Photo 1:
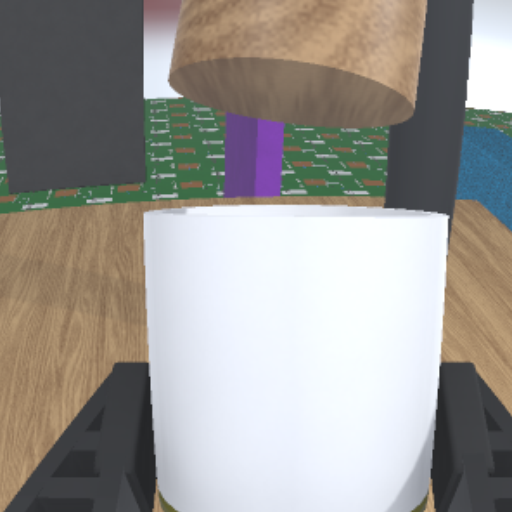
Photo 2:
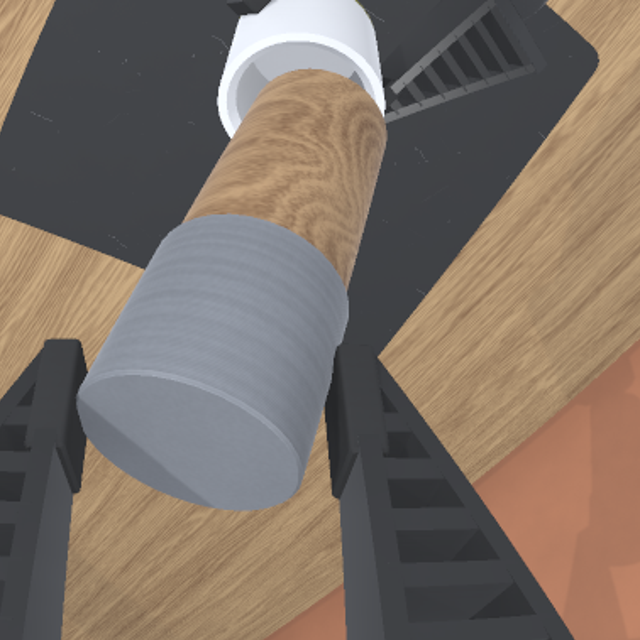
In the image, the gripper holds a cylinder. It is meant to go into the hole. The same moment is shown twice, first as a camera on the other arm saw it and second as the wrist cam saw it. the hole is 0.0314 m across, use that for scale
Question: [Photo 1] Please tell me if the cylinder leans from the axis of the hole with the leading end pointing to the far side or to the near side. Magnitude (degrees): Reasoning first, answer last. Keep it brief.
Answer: If it were straight, the cylinder would be seen about 97° from end-on
It's seen about 105° from end-on
Its rear end leans 105 - 97 = 8° to the far side, so its leading end points to the near side
=> near side, 8°
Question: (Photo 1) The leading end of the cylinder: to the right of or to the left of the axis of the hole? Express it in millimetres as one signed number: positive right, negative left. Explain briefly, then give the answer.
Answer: Leading end at (290, 97), hole at (295, 209)
Gap along the axis ≈ 14.3 mm
Pushed straight in, it lands at (289, 210)
Its miss has a component of 6.0 px left
Scale that way ≈ 7.85 px/mm
Offset = 6.0 / 7.85 = 0.8 mm
=> -0.8
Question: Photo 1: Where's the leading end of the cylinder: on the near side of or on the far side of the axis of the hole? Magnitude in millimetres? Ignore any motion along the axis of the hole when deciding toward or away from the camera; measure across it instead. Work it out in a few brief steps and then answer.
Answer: Photo 1: leading end at (290, 97), hole at (295, 209)
Photo 2: leading end at (317, 129), hole at (301, 107)
Let g be the gap along the axis, d the offset away from photo 1's camera, and s the offset to the right in photo 1
s ≈ -0.8 mm
In photo 1 it looks 14.1 mm out along the axis: 1.0 g + 0.04 d = 14.1
In photo 2 it looks 4.0 mm across the axis (right is positive): -0.74 d - 0.67 s = 4.0
Solving: g = 14.3 mm, d = -4.7 mm
=> near side, 4.7 mm
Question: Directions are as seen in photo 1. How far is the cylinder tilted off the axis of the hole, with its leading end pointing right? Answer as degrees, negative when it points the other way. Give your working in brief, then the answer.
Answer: Leading end at (290, 97)
10 mm back along its center line: (301, 24)
If it were straight, that would be at (291, 20)
The difference has a component of 10.1 px right
At about 8.14 px/mm, that's 10.1 / 8.14 = 1.2 mm
Its rear end leans asin(1.2 / 10) = 7° that way, so its leading end points left
=> -7
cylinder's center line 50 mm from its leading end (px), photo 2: (255, 279)
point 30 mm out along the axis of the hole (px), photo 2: (295, 178)
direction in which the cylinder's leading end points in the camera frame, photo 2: [0.31, -0.80, 0.51]
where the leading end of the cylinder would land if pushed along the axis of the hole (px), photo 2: (319, 99)
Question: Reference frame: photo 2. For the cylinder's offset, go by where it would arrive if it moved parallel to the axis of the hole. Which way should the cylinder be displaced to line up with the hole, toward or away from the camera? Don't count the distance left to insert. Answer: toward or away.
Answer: away
